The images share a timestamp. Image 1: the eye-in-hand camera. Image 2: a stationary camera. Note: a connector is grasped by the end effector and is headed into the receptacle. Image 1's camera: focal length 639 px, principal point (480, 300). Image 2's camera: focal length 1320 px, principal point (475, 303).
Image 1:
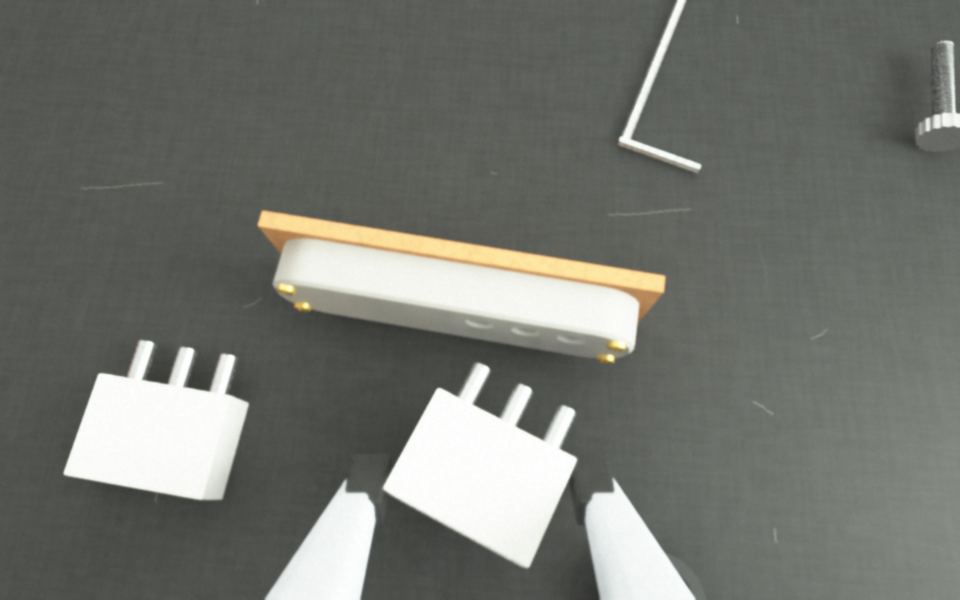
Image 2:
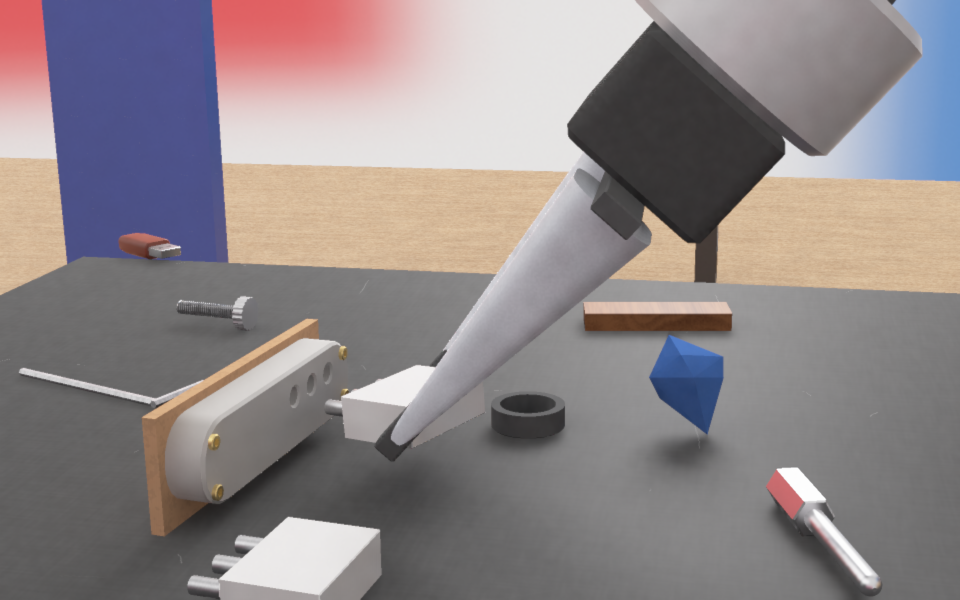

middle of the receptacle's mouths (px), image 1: (525, 331)
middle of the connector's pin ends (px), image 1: (524, 388)
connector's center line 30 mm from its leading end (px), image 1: (470, 497)
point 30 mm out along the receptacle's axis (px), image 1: (505, 449)
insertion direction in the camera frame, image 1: [0.18, -0.94, 0.30]
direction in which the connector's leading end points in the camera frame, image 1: [0.45, -0.82, 0.34]
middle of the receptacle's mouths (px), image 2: (312, 384)
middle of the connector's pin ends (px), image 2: (354, 396)
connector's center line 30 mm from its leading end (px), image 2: (428, 406)
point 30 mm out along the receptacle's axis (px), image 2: (398, 393)
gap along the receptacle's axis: 13.9 mm
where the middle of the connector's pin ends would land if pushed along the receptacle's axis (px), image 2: (315, 392)
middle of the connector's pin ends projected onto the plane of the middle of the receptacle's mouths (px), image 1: (532, 336)
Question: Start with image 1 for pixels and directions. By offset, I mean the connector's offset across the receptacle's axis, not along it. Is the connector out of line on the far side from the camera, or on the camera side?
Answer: On the far side from the camera, 3.4 mm.
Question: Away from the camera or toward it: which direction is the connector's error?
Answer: Away from the camera.
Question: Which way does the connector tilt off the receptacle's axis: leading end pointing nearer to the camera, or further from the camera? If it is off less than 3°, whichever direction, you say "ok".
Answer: further
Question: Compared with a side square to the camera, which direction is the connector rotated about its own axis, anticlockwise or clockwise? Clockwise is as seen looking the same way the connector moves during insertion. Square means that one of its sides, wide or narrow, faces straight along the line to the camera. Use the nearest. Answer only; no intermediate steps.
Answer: anticlockwise
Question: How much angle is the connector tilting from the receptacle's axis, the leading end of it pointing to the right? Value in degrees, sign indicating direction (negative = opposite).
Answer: 17
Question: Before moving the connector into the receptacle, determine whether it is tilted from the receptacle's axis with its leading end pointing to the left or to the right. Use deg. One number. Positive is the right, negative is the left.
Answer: 17
